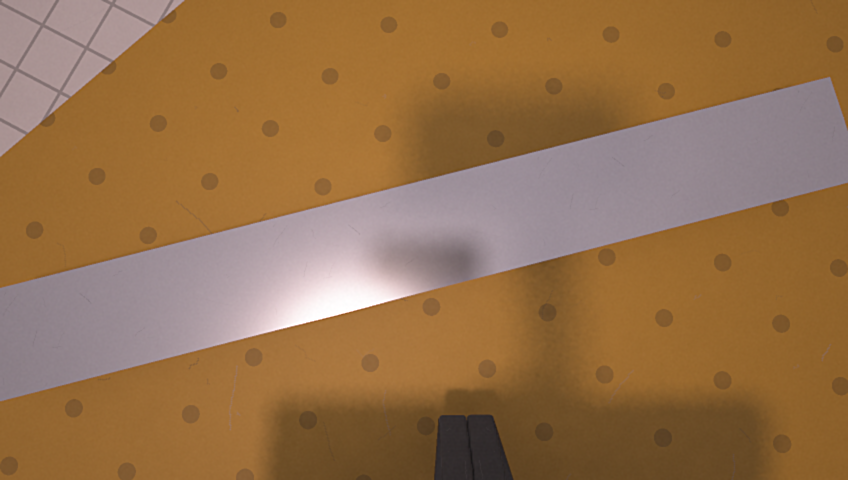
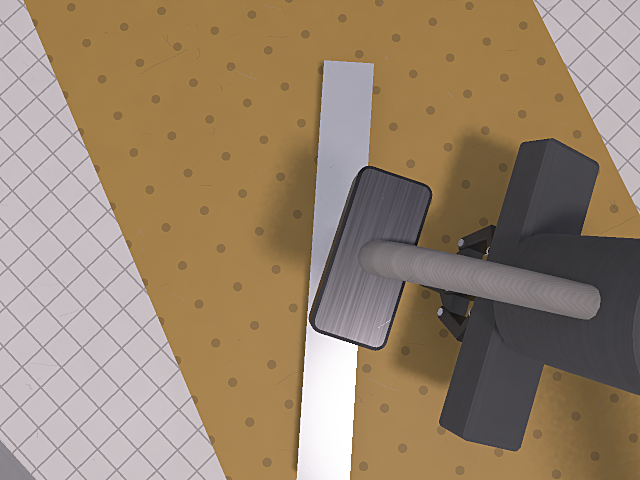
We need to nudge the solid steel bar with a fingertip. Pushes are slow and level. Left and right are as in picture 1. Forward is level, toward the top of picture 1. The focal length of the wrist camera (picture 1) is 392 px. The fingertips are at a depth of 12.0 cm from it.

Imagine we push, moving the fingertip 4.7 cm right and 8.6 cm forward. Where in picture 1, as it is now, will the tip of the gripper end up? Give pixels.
(610, 156)

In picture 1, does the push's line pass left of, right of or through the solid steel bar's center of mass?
Right of it

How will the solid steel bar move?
It slides, and turns counterclockwise by about 15° (seen from above).

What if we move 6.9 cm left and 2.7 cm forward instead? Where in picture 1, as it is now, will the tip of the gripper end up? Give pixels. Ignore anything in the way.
(243, 344)

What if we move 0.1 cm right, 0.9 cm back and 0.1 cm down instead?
(468, 462)

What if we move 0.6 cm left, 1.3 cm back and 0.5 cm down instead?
(445, 467)
